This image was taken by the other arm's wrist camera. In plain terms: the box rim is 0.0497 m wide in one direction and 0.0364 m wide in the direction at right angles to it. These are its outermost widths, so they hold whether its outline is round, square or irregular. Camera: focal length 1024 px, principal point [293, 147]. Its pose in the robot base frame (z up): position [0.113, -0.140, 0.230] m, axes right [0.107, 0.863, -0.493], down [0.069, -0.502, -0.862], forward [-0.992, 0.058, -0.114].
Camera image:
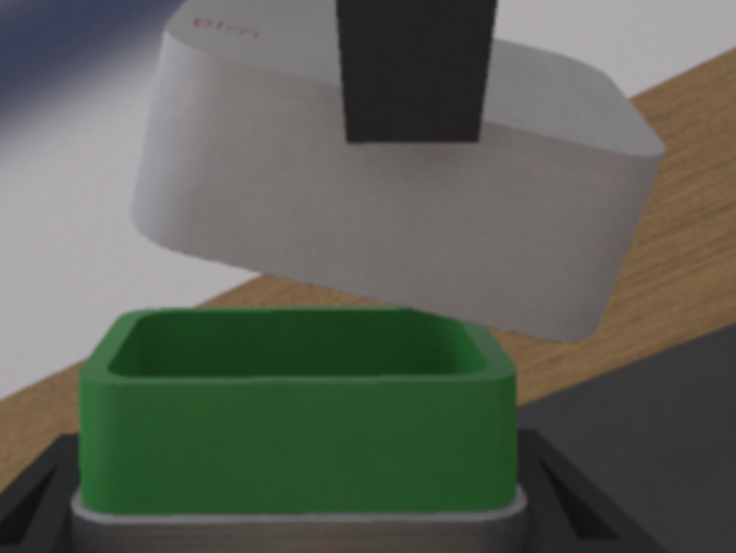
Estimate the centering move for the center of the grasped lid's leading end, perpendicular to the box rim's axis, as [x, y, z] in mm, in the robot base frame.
[0.4, -7.6, 4.3]
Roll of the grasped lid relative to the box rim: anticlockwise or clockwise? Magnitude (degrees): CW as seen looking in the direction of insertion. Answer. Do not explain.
2.4° clockwise
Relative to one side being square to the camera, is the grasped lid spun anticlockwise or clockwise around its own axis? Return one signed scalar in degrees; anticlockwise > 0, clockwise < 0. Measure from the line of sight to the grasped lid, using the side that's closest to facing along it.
5.7
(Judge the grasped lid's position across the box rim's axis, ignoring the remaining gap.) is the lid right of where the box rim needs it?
yes
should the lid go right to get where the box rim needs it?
no
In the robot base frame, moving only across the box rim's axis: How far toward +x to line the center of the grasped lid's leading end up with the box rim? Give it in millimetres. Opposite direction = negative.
0.4
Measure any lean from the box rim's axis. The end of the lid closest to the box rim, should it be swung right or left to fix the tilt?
It should be swung right.
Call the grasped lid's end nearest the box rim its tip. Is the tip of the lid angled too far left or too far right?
Too far left
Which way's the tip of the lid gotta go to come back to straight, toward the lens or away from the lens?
Toward
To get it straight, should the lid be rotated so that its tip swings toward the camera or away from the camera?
Toward the camera
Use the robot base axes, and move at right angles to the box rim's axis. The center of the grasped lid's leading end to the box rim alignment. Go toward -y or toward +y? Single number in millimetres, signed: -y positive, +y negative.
7.6
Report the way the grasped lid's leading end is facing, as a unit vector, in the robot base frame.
[-0.30, -0.63, -0.72]
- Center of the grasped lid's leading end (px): [364, 221]
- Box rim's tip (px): [297, 339]
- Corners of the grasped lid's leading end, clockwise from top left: [182, 120], [548, 207], [611, 357], [114, 239]
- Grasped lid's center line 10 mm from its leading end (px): [384, 148]
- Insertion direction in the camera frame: [0.01, 1.00, 0.07]
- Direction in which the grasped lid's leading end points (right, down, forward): [-0.22, 0.91, 0.34]
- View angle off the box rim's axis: 75.3°
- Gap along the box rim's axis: 14.7 mm
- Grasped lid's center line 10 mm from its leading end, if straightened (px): [364, 142]
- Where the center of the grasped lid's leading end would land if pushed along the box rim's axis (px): [365, 335]
